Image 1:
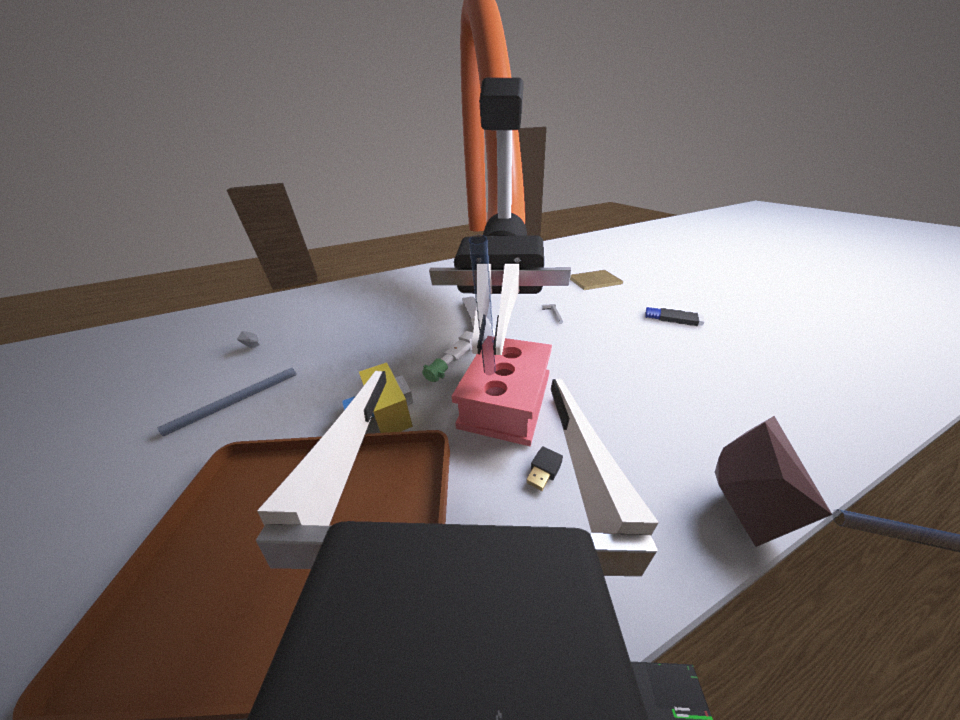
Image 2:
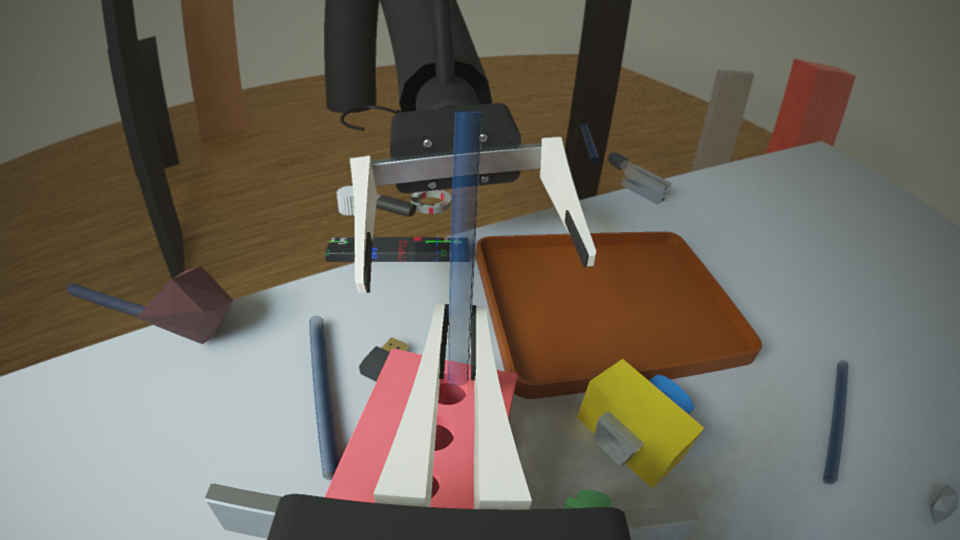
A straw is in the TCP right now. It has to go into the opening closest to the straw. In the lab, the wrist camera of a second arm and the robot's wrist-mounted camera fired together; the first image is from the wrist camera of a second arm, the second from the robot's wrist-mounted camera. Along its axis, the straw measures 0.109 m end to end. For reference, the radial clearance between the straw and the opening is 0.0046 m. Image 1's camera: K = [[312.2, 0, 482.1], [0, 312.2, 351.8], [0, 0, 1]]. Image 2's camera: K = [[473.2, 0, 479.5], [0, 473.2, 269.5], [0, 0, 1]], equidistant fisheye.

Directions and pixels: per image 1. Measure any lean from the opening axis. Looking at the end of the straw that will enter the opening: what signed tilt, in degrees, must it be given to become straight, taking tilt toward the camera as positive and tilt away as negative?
15°
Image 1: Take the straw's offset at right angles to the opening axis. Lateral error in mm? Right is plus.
-3.9 mm
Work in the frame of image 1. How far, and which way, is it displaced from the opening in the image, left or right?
3.9 mm left
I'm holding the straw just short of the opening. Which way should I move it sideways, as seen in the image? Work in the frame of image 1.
Right.
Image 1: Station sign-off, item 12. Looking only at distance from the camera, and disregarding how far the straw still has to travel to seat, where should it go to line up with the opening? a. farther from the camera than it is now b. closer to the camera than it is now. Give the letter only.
b
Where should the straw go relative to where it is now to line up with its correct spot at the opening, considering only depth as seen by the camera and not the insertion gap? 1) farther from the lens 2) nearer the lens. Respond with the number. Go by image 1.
2
